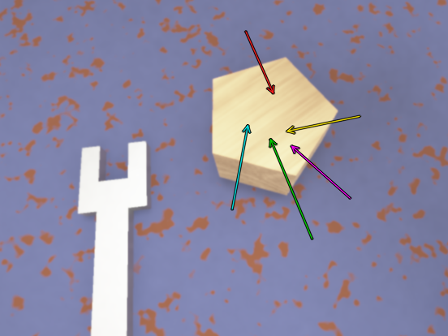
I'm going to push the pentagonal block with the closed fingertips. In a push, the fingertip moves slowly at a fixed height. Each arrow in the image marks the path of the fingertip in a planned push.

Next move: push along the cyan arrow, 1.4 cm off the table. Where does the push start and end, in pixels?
From (232, 209) to (247, 125)

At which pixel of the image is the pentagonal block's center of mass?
(267, 129)

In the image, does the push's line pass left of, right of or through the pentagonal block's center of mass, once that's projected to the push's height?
Left of it

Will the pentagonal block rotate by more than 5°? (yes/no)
yes
